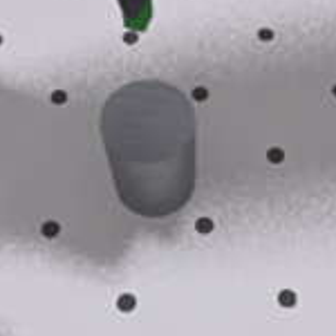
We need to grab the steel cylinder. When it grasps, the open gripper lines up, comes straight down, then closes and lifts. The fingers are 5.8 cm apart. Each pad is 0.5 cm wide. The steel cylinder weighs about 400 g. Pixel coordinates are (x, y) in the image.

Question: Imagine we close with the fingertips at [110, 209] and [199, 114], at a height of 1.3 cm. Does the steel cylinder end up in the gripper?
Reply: Yes
